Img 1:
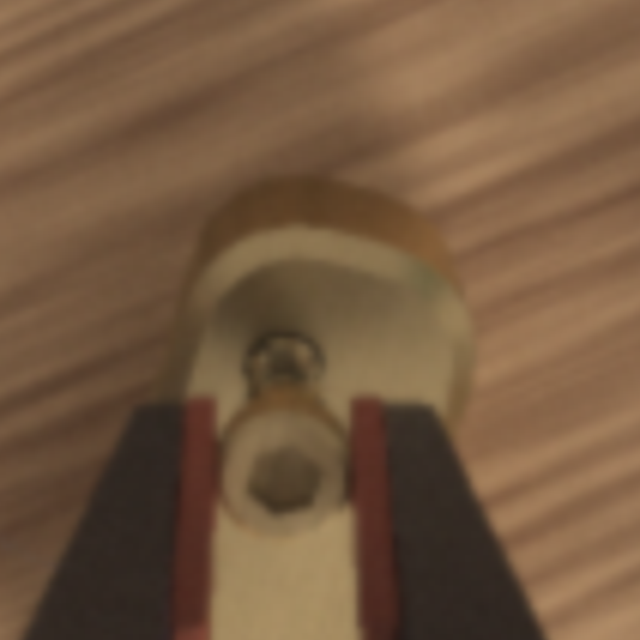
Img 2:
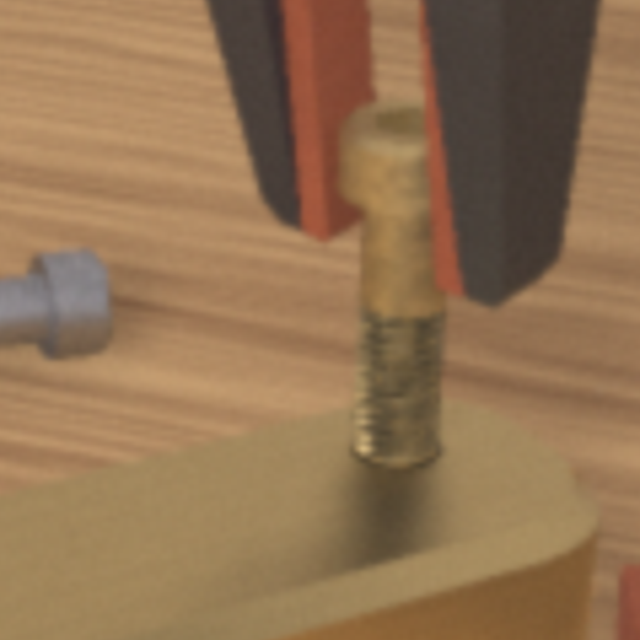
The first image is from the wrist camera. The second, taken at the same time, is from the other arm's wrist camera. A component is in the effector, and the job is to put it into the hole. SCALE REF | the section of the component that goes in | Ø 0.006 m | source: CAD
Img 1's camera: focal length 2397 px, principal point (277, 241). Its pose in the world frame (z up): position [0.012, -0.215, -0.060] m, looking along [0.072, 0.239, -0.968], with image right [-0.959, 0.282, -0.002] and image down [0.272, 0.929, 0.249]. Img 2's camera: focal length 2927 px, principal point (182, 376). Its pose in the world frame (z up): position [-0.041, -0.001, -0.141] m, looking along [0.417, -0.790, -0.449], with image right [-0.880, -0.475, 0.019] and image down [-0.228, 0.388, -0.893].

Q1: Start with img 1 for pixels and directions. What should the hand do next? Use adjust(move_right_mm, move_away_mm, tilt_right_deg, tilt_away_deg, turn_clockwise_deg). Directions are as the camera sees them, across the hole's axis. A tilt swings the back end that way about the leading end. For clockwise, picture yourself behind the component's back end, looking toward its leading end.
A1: adjust(0.0, -0.2, 0, 0, 0)
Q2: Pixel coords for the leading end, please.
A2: (284, 373)
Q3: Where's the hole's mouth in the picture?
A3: (284, 371)
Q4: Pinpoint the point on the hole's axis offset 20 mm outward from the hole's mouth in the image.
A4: (284, 459)
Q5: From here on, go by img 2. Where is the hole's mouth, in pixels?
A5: (395, 447)
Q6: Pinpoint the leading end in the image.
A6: (394, 446)
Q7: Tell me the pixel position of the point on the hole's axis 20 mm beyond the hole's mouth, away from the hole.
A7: (411, 174)
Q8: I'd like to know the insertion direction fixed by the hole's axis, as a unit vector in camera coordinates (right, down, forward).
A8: [-0.02, 0.89, 0.45]
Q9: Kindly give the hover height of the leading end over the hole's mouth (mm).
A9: 0 mm
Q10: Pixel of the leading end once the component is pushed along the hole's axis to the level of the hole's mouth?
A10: (394, 448)
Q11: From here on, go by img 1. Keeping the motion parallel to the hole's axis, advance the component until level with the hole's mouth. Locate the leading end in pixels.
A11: (284, 373)
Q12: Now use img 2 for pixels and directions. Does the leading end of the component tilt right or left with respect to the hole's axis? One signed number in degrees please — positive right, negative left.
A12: 0
